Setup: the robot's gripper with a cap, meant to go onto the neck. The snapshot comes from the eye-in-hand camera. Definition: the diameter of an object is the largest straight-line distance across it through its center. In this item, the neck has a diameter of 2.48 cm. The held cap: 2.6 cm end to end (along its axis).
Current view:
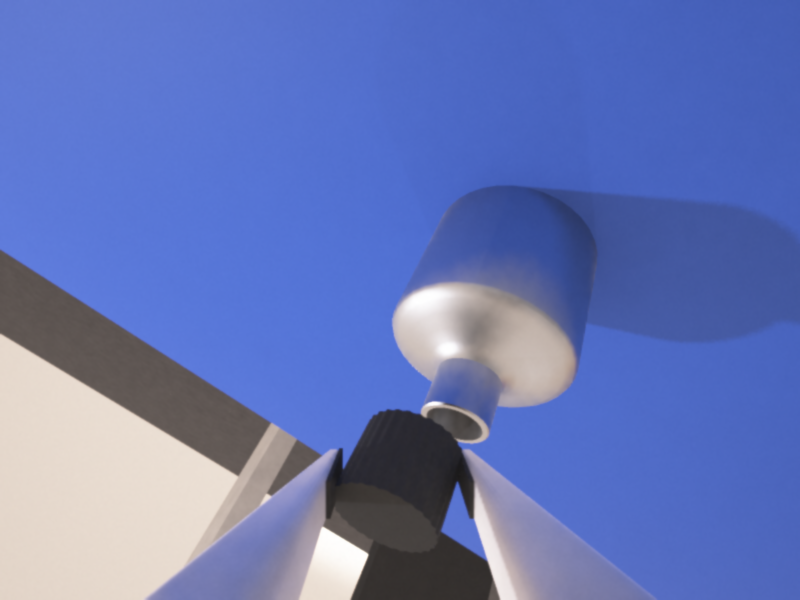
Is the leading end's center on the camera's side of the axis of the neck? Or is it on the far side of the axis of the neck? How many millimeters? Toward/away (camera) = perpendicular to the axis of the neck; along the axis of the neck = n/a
Camera's side, 8 mm

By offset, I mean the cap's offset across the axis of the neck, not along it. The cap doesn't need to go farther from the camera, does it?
Yes, it does.

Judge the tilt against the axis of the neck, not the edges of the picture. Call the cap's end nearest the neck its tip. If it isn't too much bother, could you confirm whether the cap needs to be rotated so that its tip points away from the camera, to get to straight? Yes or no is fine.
No

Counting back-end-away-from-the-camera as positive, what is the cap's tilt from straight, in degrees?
-8.9 degrees

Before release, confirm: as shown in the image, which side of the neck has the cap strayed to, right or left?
Left
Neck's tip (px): (453, 424)
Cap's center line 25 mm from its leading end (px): (384, 515)
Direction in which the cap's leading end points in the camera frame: [0.36, -0.59, 0.72]
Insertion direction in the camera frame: [0.36, -0.70, 0.61]
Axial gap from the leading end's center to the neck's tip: 16 mm
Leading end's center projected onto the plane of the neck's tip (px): (430, 403)
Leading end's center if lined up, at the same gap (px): (439, 465)
